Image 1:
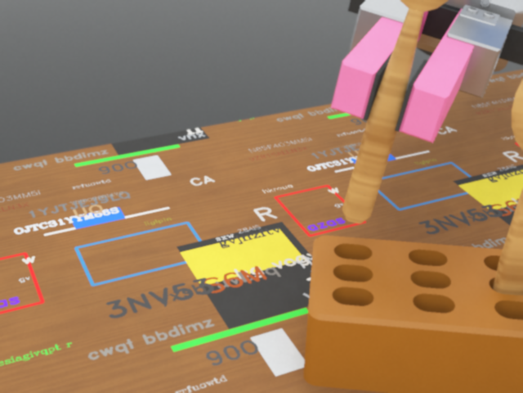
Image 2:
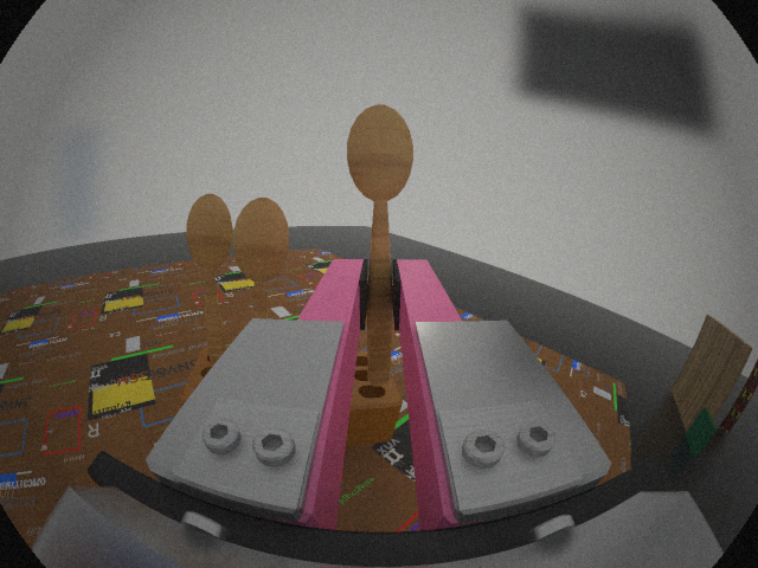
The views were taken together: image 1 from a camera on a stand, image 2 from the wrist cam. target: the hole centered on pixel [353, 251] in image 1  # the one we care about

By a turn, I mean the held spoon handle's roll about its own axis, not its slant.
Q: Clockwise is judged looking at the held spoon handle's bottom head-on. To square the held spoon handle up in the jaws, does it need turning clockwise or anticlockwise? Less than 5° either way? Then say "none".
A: anticlockwise
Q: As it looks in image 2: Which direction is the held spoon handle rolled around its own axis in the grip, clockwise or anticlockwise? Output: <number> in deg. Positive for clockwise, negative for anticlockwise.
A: -13
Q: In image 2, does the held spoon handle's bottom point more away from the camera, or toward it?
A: away
